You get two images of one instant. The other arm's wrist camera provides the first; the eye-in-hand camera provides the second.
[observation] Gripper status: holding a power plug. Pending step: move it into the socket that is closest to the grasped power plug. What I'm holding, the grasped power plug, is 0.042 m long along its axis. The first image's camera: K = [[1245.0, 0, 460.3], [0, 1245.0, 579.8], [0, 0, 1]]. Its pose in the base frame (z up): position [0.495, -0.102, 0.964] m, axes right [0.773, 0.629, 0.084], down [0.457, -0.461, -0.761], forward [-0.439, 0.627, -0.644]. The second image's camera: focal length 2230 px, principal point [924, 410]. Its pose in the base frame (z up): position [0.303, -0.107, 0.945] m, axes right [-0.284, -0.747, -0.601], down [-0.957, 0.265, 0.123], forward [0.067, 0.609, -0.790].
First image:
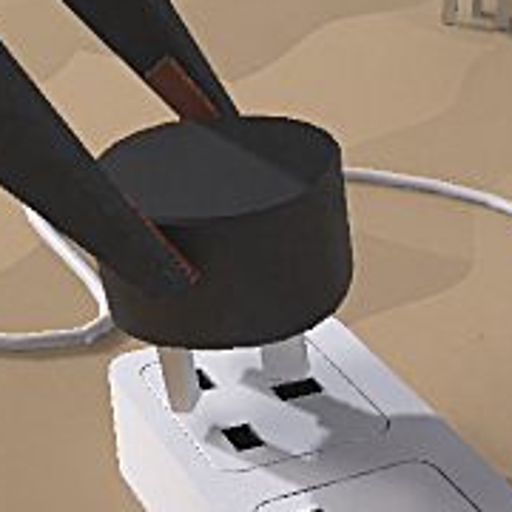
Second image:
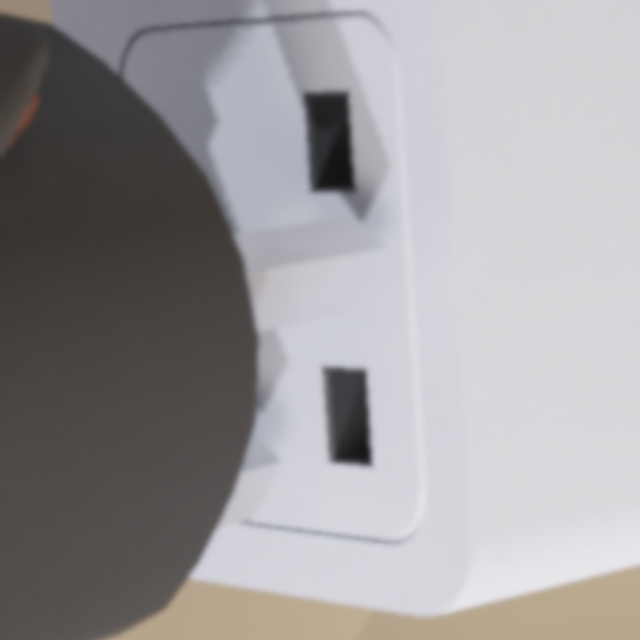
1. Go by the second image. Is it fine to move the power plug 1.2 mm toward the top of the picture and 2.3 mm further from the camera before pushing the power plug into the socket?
No. Swing the power plug's rear end 4 degrees toward the top of the picture and 7 degrees further from the camera, pivoting on its leading end. Turn it 39 degrees anticlockwise, as seen from its rear end. Then make that move, and slide it straight in.
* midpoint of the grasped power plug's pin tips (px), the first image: [250, 375]
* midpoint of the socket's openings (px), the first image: [264, 397]
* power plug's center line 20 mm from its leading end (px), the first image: [232, 281]
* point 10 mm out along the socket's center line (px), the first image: [263, 352]
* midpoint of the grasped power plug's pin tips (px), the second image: [231, 296]
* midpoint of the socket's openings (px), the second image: [264, 278]
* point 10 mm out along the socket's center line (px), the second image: [159, 288]
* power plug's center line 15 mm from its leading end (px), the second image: [79, 323]
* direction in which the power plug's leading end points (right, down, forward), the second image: [0.50, -0.18, 0.85]
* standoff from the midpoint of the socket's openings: 5.0 mm
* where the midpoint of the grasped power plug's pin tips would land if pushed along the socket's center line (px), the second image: [283, 291]
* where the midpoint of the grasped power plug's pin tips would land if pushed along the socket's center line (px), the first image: [250, 397]
